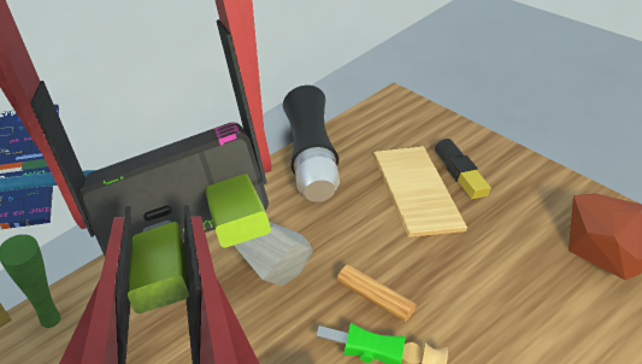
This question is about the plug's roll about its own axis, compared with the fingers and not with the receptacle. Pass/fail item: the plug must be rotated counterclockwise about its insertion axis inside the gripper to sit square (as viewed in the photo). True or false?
False
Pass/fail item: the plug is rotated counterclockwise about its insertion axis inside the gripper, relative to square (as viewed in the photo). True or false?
True
